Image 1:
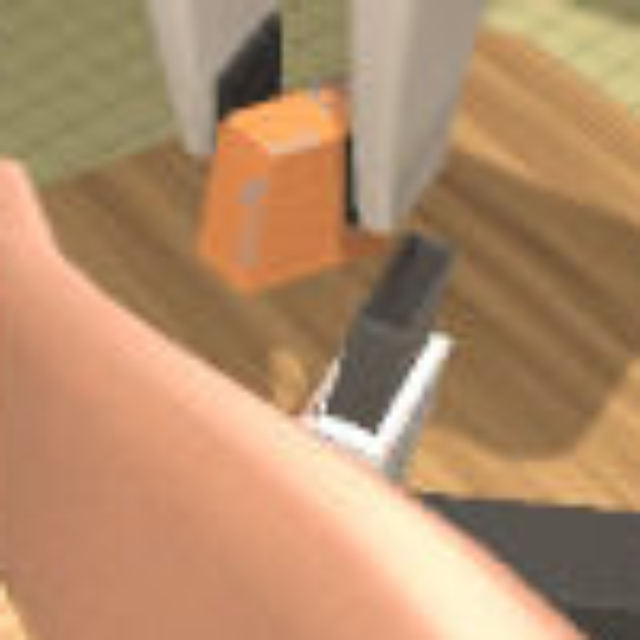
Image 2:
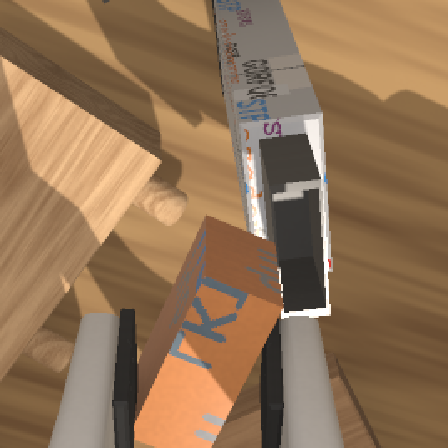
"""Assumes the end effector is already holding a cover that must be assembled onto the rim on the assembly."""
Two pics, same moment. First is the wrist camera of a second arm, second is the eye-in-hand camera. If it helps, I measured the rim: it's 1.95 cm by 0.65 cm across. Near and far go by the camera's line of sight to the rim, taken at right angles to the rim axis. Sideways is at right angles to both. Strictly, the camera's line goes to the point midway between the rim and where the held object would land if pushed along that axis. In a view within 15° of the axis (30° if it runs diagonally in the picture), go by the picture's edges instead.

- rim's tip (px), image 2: [300, 252]
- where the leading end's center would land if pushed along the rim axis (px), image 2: [204, 294]
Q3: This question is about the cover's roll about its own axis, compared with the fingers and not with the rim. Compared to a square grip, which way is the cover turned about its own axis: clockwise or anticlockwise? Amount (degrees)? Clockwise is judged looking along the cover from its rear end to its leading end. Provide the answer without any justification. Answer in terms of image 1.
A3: clockwise, 22.7 deg
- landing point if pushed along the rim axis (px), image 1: [291, 264]
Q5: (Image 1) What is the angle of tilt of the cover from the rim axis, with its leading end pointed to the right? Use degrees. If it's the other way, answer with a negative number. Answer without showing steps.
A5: 1.3
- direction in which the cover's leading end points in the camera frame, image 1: [-0.02, 0.78, 0.62]
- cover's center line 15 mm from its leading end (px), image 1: [317, 148]
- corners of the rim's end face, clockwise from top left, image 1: [408, 229], [459, 248], [404, 341], [351, 320]
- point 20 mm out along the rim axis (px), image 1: [446, 155]
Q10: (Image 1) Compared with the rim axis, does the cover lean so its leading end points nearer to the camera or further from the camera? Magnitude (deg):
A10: nearer, 5.0 deg
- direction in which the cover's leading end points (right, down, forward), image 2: [0.03, -0.46, 0.89]
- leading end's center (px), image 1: [294, 251]
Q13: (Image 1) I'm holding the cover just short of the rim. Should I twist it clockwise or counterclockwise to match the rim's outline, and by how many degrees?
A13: Counterclockwise, 30.3 degrees.
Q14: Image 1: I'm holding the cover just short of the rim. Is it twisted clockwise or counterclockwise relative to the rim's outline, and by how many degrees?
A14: Clockwise, 30.3 degrees.
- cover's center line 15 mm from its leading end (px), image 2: [203, 355]
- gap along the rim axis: 2.2 mm
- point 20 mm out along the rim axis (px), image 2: [320, 329]
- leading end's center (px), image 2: [204, 302]
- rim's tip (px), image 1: [406, 283]
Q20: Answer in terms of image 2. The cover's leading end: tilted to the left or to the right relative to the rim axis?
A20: right
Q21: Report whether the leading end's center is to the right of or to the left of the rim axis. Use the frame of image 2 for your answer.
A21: left
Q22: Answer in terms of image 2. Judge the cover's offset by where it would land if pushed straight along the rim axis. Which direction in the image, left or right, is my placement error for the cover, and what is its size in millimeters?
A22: Left, 13.3 mm
